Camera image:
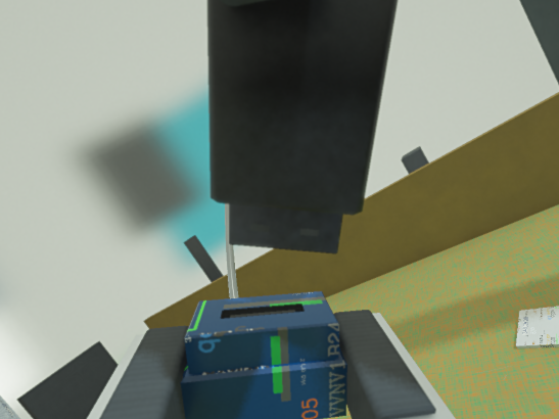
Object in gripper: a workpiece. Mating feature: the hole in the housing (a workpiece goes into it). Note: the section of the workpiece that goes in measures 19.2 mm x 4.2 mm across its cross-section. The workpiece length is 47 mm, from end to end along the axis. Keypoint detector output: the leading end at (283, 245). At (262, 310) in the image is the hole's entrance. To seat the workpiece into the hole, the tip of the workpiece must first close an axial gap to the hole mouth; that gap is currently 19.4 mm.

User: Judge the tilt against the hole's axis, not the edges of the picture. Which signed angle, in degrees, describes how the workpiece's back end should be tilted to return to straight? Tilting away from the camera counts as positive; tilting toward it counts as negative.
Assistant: +7.7°
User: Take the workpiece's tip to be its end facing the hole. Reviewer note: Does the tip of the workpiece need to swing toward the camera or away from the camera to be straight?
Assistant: The tip needs to swing 7.7° toward the camera.
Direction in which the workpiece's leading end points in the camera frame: [-0.09, 0.93, 0.37]
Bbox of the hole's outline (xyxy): [220, 303, 304, 318]
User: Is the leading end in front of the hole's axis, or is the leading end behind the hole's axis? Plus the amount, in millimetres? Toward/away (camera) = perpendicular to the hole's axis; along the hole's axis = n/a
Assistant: In front, 13.4 mm
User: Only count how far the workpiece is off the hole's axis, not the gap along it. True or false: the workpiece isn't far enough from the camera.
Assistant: True
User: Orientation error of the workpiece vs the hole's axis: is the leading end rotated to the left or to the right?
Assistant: Left
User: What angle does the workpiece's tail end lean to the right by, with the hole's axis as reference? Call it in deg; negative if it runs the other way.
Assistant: 5.7
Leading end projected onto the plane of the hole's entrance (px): (287, 340)
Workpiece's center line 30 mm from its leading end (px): (298, 56)
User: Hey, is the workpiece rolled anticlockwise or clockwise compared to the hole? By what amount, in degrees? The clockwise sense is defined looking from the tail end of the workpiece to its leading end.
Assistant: Clockwise, 8.6 degrees
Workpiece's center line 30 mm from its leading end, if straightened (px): (276, 61)
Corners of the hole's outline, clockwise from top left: (221, 310), (302, 303), (304, 311), (220, 318)
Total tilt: 9.6 degrees
